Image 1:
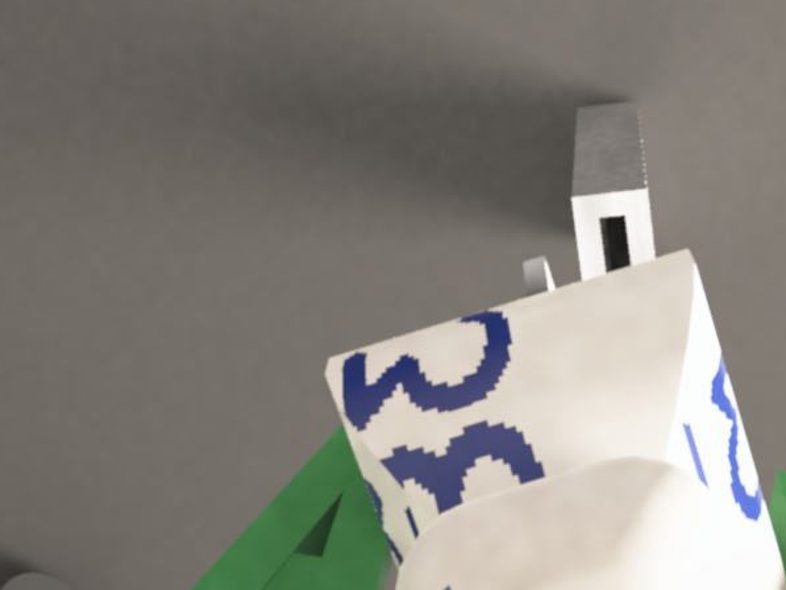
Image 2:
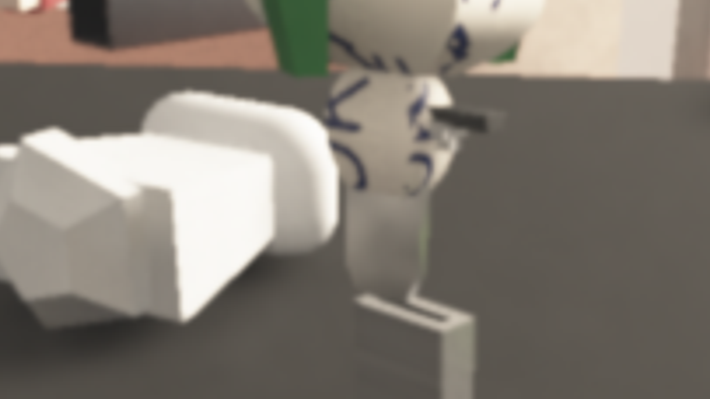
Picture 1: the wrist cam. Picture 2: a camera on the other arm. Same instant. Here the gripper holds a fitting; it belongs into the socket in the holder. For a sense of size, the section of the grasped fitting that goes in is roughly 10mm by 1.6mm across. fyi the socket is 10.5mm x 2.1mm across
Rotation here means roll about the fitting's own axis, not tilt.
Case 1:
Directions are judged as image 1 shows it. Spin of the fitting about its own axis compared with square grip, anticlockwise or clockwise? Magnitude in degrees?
Anticlockwise, 25°

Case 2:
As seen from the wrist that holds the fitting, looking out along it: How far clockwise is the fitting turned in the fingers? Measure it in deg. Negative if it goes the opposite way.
-25

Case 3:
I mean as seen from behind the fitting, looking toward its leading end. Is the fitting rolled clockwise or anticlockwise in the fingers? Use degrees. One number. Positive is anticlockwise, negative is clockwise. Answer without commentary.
25
